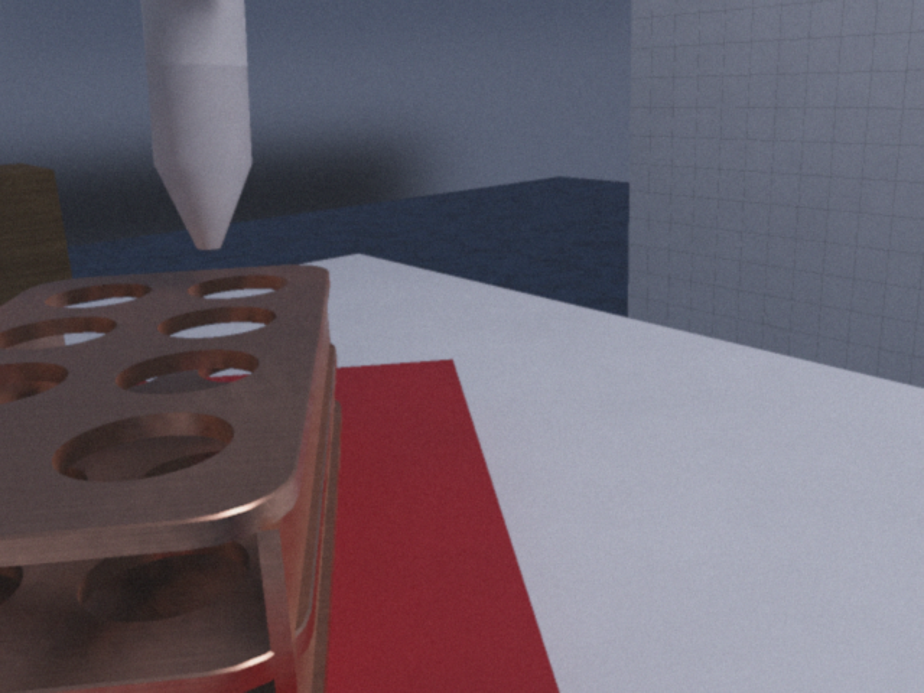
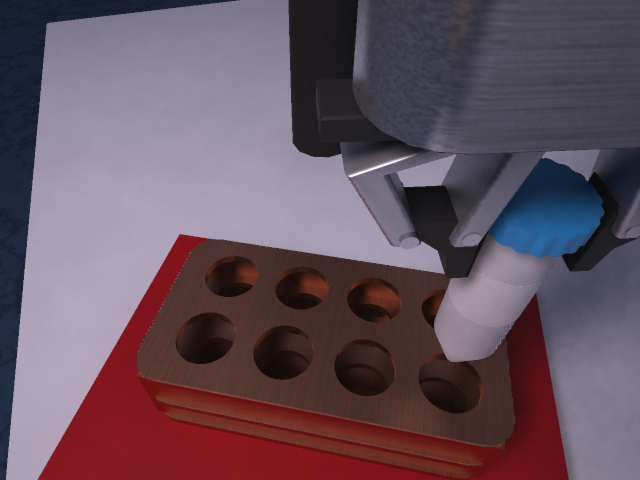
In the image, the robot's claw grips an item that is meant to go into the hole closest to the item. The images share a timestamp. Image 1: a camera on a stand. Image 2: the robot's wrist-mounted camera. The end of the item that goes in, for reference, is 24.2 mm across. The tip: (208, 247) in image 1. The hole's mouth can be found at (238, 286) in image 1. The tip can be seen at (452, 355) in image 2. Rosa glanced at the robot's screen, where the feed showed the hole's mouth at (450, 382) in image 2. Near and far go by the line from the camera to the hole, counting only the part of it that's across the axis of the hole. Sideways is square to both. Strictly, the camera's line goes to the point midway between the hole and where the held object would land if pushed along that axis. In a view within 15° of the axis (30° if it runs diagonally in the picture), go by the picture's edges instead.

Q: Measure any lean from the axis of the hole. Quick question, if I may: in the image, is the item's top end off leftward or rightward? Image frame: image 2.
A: It is off 2° rightward.
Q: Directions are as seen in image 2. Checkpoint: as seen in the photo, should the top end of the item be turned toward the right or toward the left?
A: left
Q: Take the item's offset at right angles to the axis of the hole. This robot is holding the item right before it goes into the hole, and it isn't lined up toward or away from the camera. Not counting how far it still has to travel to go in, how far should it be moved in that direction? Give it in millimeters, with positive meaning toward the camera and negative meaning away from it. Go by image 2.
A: +5.2 mm
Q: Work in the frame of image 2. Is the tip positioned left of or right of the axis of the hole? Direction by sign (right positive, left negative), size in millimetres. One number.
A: -3.6
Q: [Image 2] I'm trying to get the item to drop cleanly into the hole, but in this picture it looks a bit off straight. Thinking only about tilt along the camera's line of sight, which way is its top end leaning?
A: Toward the camera
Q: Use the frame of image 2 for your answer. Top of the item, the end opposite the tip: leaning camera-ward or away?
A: Camera-ward
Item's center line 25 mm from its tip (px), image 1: (202, 150)
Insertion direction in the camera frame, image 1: [0.04, 0.96, 0.29]
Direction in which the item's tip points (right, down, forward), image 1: [-0.02, 0.96, 0.28]
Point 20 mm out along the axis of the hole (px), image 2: (461, 358)
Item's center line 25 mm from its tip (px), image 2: (468, 325)
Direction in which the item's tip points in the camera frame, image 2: [-0.01, 0.64, 0.77]
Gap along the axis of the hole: 11.1 mm
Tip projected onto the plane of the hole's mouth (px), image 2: (446, 368)
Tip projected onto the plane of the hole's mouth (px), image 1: (214, 288)
